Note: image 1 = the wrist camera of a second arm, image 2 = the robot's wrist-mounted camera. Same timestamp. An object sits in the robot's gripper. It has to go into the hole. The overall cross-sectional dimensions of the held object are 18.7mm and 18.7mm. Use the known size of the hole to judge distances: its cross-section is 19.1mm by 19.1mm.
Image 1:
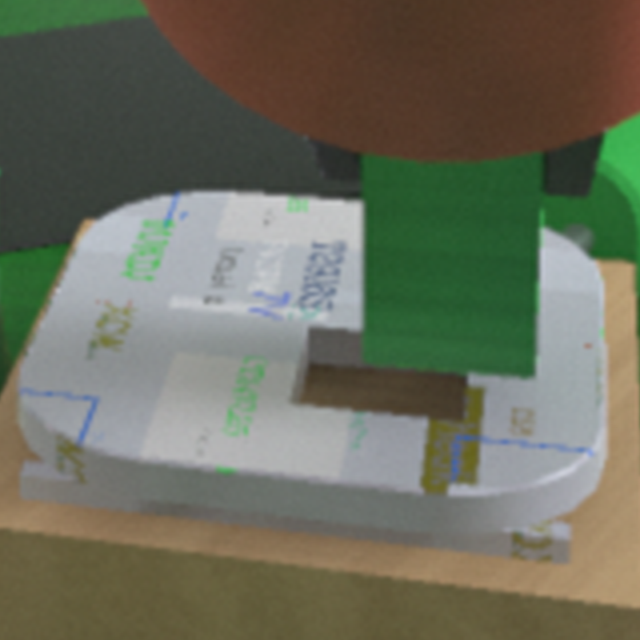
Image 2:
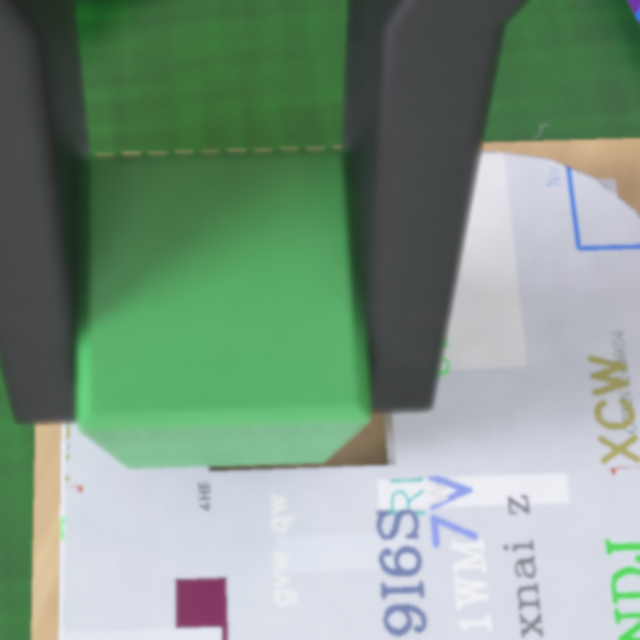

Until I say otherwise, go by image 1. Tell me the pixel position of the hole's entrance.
[382, 371]
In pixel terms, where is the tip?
[452, 335]
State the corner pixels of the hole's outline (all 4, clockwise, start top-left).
[307, 325], [471, 340], [463, 422], [288, 404]
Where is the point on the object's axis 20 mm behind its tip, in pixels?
[454, 175]
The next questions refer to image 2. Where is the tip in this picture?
[223, 370]
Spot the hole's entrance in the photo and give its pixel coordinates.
[297, 375]
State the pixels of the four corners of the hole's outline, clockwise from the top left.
[203, 289], [382, 283], [396, 465], [208, 471]
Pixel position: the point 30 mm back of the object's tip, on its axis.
[220, 301]
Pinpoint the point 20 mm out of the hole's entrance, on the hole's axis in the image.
[312, 337]
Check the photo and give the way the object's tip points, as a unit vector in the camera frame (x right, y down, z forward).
[-0.01, 0.27, 0.96]
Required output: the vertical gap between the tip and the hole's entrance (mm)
5 mm
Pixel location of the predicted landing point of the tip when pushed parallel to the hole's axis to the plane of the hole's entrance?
[223, 379]
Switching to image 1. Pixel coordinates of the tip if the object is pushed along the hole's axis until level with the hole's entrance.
[451, 377]
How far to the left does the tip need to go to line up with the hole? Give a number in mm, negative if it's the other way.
+8
